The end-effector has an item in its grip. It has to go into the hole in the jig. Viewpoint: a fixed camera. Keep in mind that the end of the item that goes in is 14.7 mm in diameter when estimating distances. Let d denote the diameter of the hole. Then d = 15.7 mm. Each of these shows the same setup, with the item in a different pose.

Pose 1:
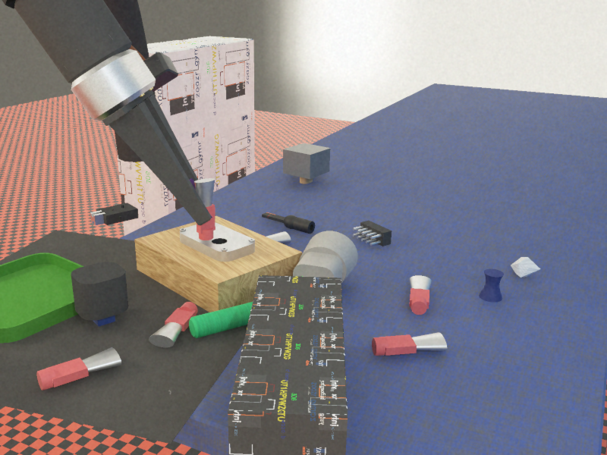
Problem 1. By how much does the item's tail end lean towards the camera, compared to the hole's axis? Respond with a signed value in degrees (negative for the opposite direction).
-3

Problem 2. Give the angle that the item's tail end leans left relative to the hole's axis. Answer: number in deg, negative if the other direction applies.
-1

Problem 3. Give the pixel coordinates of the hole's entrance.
(219, 241)

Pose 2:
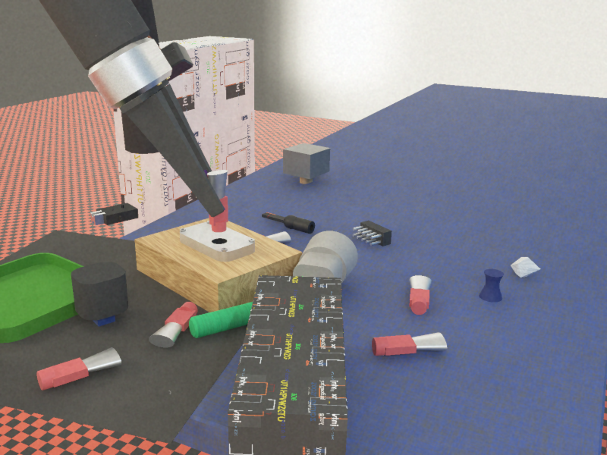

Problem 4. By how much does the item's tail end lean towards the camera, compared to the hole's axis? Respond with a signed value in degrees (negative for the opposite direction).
0

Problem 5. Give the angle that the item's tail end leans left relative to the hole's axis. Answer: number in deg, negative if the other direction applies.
0

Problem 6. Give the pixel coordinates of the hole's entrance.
(219, 241)

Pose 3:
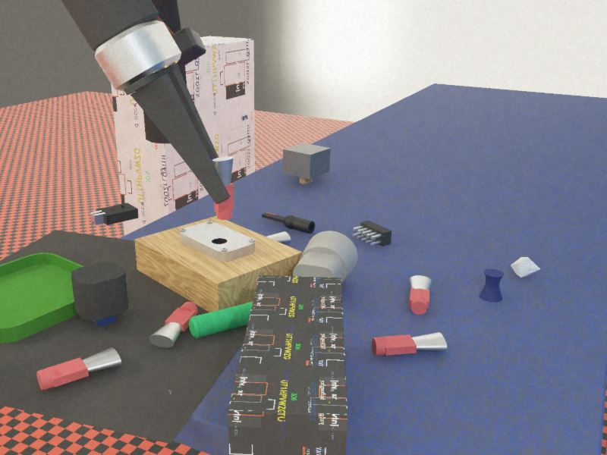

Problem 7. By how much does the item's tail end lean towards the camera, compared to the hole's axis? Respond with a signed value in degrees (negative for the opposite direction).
0

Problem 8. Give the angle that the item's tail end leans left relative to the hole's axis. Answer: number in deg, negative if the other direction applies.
0

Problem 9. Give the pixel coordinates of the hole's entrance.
(219, 241)

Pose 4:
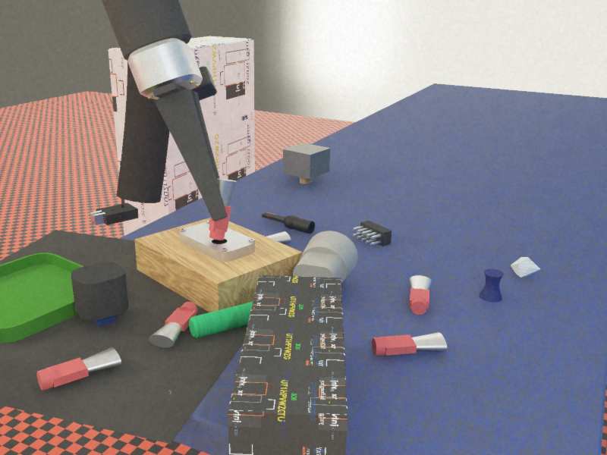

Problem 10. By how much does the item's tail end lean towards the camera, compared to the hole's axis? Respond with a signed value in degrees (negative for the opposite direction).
-12

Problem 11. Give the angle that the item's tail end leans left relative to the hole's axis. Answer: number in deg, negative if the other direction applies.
-12

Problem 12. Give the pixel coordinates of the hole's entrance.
(219, 241)

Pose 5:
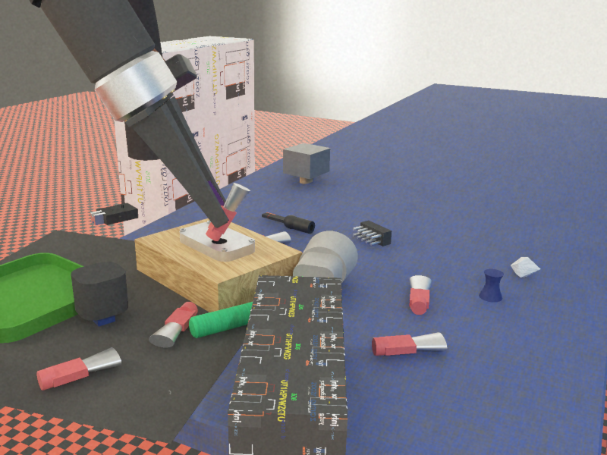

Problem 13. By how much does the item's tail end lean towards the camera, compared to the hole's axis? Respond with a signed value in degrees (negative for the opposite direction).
-5

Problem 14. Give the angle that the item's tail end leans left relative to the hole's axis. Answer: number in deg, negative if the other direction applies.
-32

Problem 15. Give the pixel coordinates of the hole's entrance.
(219, 241)
